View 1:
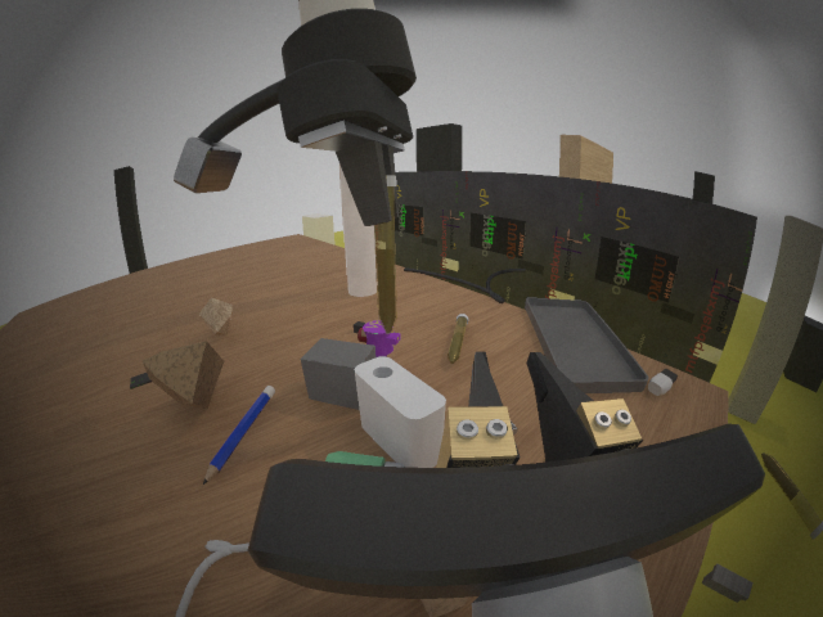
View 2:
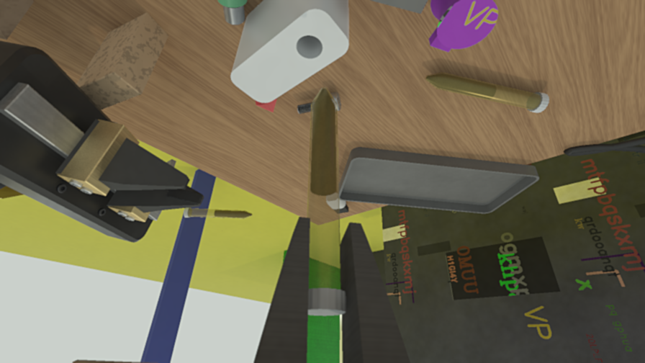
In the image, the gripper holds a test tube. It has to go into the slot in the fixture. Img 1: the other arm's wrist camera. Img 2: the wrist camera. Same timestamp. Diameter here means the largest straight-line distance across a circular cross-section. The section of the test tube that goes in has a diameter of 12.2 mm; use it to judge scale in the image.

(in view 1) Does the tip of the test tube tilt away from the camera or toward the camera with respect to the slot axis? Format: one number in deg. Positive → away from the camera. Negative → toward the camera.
-2
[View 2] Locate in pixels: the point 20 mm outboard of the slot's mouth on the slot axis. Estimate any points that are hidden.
[306, 74]
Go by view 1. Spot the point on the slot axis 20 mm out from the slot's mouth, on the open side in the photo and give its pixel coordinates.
[381, 346]
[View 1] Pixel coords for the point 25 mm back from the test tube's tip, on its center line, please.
[386, 297]
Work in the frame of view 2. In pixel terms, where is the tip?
[324, 89]
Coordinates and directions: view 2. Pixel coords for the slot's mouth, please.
[309, 47]
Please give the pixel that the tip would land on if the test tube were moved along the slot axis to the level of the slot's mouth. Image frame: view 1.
[390, 365]
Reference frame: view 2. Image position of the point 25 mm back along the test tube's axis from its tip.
[323, 129]
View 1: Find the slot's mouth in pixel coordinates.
[382, 372]
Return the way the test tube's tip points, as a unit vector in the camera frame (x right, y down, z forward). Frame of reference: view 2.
[0.01, -0.86, 0.51]
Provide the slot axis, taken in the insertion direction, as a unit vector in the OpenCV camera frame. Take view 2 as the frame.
[0.04, -0.86, 0.50]
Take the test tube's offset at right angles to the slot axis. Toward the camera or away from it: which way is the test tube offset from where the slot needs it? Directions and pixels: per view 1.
Away
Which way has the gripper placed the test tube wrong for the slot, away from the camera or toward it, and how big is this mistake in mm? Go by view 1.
Away from the camera, 8 mm.
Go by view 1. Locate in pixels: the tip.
[388, 333]
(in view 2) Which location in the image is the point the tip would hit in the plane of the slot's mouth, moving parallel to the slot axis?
[326, 55]
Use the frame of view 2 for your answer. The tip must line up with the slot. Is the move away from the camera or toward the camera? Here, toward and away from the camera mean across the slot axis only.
toward
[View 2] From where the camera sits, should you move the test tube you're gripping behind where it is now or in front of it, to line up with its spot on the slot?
In front
